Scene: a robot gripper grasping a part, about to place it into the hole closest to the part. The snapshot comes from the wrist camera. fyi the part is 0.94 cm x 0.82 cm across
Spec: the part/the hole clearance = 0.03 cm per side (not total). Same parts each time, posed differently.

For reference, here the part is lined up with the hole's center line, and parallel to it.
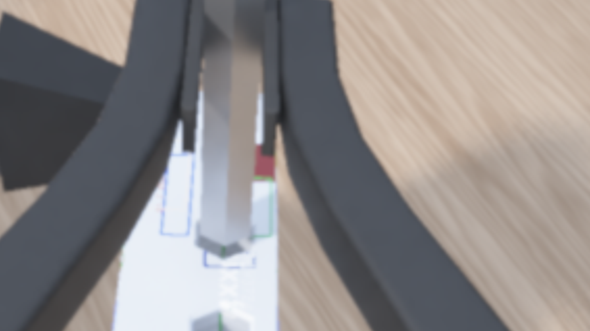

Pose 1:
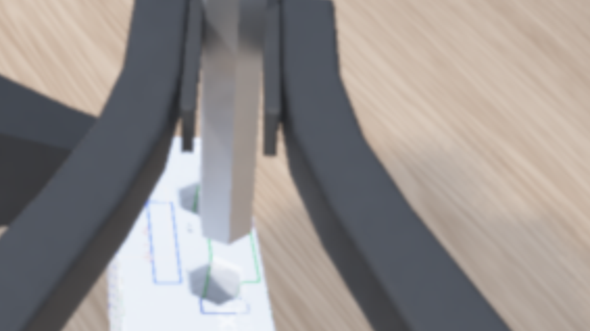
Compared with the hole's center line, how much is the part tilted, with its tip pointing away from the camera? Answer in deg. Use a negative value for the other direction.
2
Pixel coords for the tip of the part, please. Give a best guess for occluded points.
(225, 226)
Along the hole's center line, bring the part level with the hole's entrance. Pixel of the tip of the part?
(214, 273)
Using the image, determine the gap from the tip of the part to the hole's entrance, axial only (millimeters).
11.9

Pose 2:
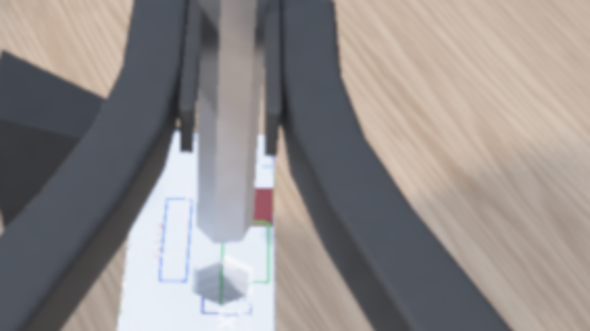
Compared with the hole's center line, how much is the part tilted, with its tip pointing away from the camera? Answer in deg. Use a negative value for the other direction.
0
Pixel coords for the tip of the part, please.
(224, 226)
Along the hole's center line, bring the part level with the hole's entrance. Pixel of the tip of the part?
(223, 260)
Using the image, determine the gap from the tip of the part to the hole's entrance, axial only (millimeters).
8.5

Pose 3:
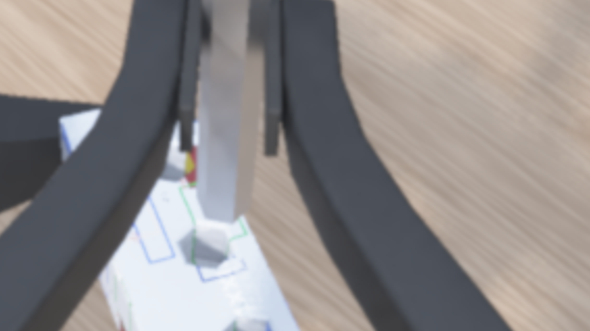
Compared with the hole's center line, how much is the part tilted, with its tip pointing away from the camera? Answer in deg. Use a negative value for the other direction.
1
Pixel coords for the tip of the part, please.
(223, 204)
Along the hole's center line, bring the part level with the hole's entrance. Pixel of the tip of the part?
(219, 241)
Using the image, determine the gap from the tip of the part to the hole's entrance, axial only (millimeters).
10.7

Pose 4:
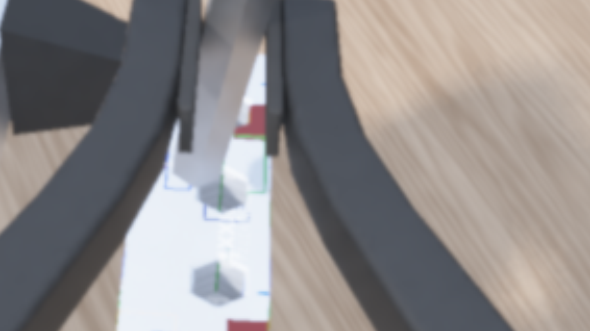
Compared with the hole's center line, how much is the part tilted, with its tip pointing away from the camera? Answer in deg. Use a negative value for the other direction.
13
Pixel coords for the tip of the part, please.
(196, 165)
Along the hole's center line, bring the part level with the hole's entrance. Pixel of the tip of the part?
(193, 203)
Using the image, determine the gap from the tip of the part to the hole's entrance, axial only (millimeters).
10.5

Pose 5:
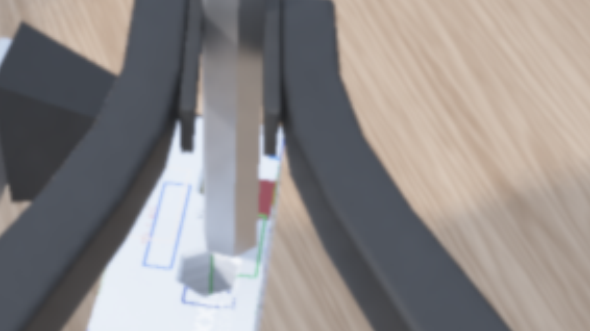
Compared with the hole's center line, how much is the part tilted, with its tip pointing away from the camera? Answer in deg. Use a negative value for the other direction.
-5
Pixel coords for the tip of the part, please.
(229, 240)
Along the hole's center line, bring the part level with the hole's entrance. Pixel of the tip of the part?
(229, 251)
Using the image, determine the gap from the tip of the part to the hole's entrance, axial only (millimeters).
2.6
